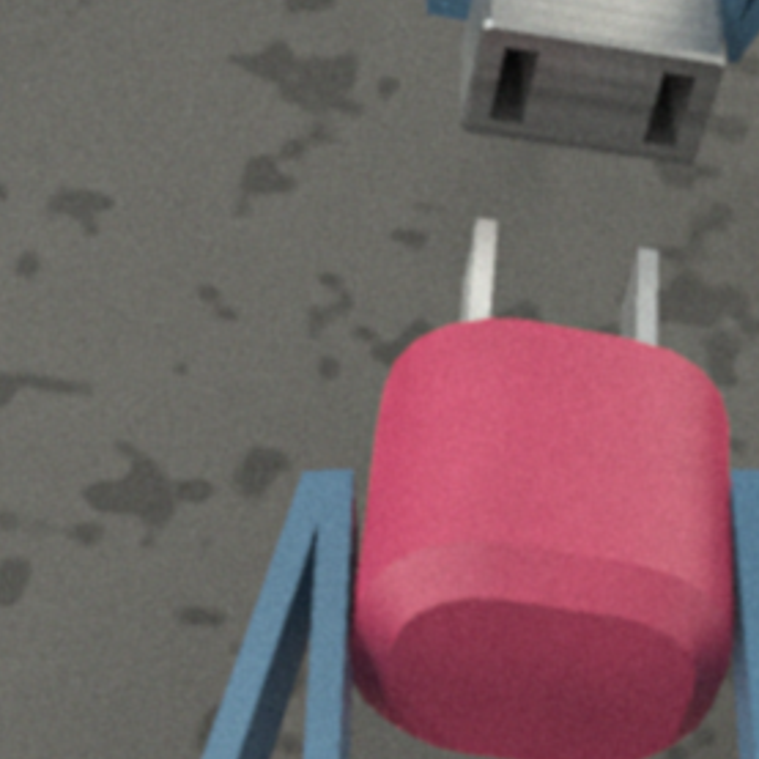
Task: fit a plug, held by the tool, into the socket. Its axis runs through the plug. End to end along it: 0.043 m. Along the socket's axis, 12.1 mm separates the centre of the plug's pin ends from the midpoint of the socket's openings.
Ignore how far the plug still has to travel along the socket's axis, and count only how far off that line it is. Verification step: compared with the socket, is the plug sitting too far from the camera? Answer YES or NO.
YES

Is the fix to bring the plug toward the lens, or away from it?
Toward the lens, 6.1 mm.

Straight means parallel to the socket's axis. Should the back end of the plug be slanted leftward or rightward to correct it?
It should be slanted rightward.

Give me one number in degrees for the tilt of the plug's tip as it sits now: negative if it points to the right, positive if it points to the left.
-3°

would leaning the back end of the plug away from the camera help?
yes

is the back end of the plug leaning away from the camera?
no

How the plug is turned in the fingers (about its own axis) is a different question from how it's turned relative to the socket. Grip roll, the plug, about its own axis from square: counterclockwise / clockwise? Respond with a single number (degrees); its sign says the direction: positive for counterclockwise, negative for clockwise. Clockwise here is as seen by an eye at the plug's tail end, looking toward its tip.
-10

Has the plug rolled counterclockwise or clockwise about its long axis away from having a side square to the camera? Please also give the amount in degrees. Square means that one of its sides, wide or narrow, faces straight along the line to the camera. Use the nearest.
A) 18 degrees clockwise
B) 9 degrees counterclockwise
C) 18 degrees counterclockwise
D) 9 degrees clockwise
D

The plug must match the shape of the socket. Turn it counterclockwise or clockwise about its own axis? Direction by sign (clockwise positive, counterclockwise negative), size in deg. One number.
0

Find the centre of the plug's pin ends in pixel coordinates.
x=560, y=262

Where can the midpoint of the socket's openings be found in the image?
x=592, y=98

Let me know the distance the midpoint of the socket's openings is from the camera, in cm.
18.0 cm

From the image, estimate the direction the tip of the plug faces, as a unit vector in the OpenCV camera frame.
[-0.01, -0.75, 0.66]

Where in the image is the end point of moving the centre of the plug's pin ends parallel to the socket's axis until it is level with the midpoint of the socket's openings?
x=558, y=156

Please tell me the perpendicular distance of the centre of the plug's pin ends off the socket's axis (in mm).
6.8 mm
